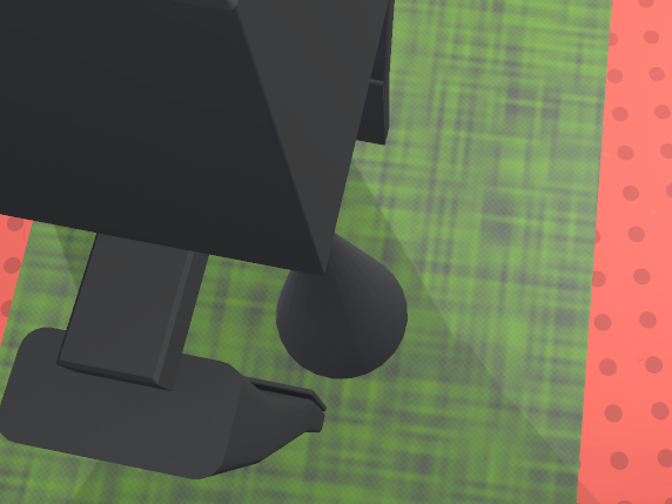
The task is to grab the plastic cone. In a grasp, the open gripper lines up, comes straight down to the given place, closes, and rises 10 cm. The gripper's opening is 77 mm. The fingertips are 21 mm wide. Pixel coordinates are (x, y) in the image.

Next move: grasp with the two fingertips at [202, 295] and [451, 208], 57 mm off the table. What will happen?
It's held firmly, and lifts cleanly.
